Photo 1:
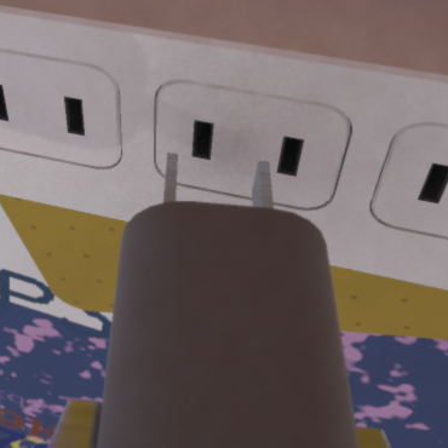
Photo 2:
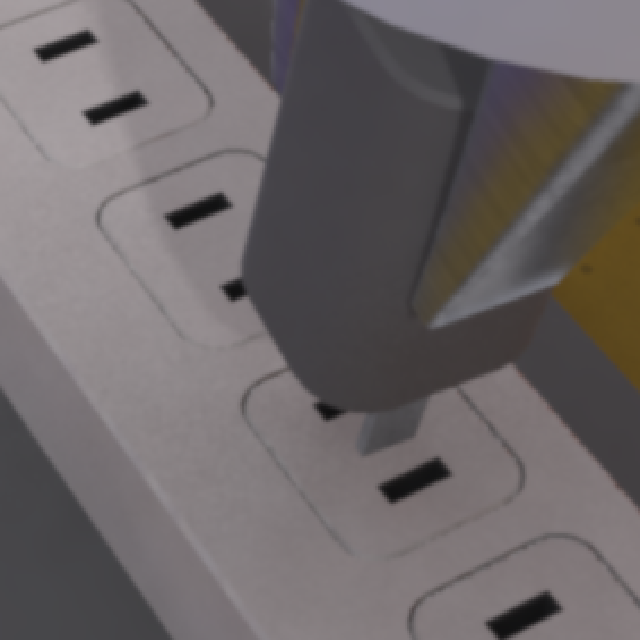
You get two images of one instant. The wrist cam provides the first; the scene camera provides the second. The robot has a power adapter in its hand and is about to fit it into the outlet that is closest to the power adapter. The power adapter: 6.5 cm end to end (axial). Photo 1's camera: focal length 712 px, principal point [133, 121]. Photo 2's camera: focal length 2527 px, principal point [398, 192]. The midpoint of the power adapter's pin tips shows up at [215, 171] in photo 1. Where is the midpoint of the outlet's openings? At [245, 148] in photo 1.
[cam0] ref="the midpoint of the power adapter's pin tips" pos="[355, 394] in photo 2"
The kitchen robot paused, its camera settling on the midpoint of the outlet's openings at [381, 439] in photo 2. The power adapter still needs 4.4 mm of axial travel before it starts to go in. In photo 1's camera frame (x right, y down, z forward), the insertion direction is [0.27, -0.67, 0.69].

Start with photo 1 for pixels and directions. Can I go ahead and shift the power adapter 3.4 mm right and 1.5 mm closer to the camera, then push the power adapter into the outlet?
No. Tilt the power adapter's tail end 11° left and 4° farther from the camera, pivoting on its leading end. Twist it 3° counterclockwise, as seen from its tail end. Then make that move, and slide it straight in.
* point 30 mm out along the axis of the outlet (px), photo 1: [204, 329]
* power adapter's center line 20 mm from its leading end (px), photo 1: [216, 287]
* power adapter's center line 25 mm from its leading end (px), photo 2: [401, 255]
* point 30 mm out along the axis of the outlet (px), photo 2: [393, 239]
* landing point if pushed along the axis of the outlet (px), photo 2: [354, 421]
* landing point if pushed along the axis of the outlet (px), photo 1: [221, 149]

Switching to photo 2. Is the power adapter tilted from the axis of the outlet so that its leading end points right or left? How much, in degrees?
9° left

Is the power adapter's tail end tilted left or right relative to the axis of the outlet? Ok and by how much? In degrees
9° right
